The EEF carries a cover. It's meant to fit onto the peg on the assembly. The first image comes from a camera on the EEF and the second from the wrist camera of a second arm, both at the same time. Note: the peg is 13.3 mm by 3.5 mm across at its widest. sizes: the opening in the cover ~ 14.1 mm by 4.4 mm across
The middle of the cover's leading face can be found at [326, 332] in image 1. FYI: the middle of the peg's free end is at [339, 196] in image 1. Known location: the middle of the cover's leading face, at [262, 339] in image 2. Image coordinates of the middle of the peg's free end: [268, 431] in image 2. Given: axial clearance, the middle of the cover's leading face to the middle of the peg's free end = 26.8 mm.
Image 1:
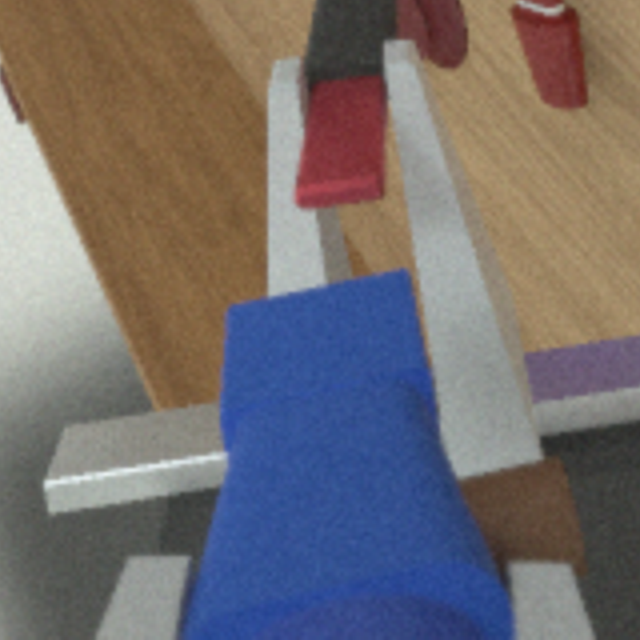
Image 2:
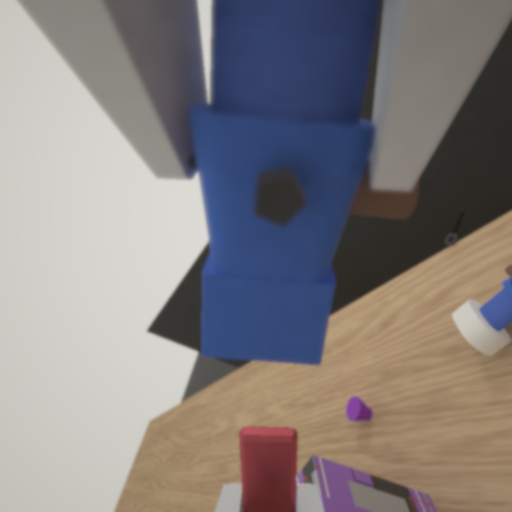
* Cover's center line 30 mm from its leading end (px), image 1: [341, 552]
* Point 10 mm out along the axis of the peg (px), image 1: [336, 235]
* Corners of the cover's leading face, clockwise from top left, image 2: [212, 314], [315, 323], [321, 367], [200, 357]
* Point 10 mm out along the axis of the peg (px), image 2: [267, 397]
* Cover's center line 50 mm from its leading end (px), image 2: [290, 52]
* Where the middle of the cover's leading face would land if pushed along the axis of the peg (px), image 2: [264, 439]
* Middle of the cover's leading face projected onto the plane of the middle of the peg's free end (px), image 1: [337, 210]
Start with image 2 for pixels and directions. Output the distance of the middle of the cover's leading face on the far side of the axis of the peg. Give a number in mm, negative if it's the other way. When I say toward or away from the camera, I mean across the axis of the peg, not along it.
-2
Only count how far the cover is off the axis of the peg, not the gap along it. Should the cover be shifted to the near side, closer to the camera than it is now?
No
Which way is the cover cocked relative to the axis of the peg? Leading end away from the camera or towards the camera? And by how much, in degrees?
Away, 2.2°
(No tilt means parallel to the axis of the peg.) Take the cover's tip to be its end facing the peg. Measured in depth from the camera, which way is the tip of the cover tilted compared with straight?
Away from the camera
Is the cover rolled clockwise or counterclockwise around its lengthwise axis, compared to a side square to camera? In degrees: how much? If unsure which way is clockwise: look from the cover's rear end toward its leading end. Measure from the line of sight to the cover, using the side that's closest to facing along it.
Counterclockwise, 1.0°
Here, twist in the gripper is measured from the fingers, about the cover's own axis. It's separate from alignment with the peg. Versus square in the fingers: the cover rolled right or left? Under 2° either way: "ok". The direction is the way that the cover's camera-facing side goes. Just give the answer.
Right
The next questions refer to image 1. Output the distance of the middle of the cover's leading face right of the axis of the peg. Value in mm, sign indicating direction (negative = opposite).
0
